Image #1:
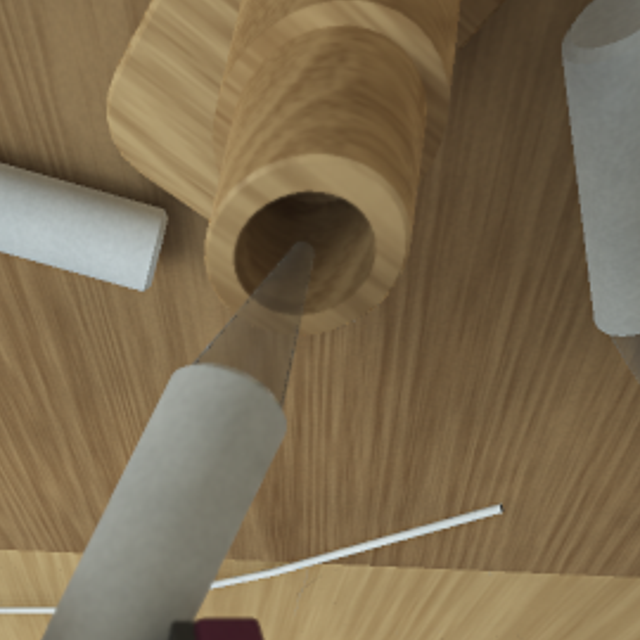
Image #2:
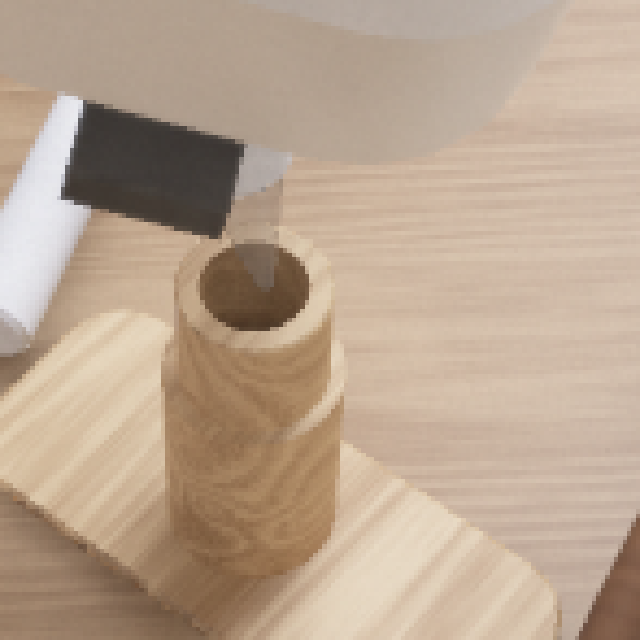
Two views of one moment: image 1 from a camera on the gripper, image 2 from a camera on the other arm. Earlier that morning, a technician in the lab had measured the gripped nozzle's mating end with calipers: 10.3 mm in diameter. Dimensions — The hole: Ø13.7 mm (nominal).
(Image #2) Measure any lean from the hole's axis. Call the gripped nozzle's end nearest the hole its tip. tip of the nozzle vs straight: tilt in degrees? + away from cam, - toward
-16.6°
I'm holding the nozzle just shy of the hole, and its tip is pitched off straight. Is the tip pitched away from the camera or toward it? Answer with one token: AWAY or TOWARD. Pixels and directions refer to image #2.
TOWARD
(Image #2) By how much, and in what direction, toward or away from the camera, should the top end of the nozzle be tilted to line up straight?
16.6° toward the camera
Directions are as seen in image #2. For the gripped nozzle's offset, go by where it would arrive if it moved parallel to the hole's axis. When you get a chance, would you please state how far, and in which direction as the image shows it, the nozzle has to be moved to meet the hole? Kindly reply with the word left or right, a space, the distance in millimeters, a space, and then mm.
left 1 mm
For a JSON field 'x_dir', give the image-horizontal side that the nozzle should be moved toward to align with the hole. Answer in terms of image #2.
left
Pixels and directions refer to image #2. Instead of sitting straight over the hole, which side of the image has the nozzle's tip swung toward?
Right
